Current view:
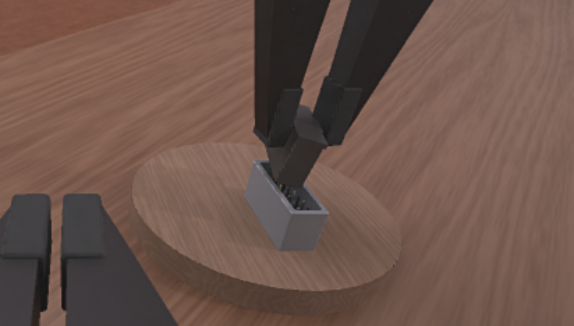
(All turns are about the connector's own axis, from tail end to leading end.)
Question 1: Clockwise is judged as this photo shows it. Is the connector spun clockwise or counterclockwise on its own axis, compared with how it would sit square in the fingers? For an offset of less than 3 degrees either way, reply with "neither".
clockwise
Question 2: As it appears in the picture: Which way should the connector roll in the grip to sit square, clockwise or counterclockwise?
counterclockwise
